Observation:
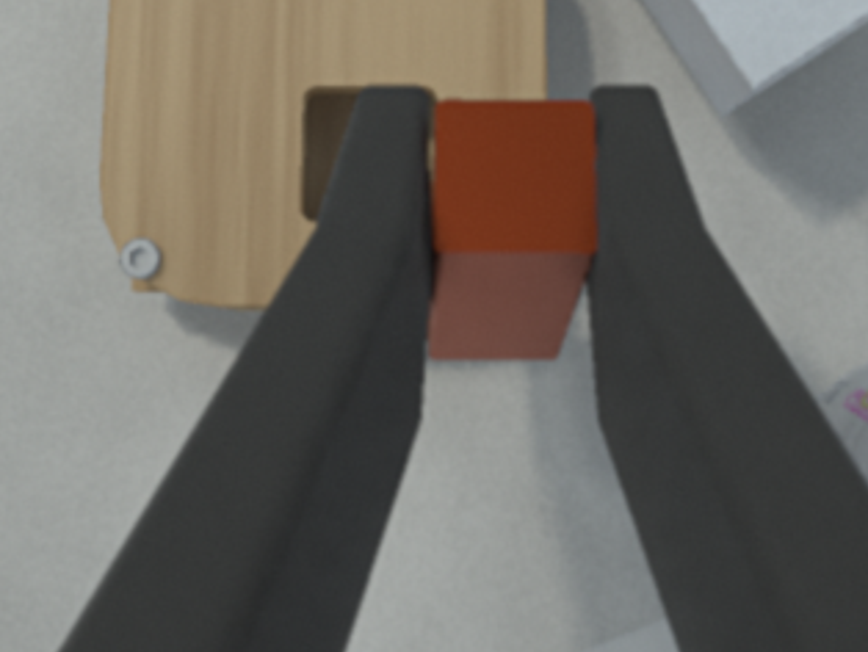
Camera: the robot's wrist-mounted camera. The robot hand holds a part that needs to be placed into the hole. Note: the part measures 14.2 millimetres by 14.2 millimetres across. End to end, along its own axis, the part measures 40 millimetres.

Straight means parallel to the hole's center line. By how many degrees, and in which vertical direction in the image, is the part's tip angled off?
13° down
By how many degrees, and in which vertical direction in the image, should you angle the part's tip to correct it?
13° up
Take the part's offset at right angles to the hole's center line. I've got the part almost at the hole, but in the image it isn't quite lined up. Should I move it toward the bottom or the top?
top
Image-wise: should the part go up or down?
Up
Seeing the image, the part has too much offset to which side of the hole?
The right
